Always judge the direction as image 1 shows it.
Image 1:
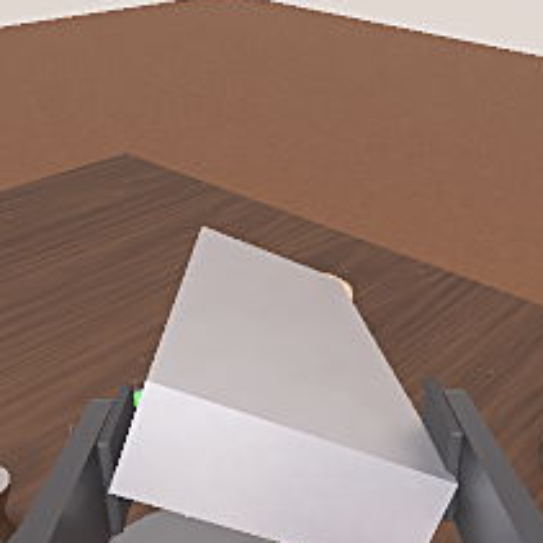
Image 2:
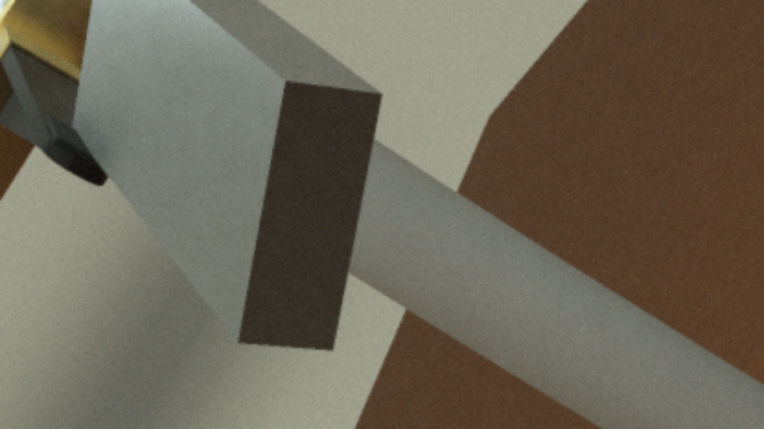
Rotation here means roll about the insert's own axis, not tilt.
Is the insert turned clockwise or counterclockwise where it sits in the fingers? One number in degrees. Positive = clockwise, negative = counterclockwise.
+22
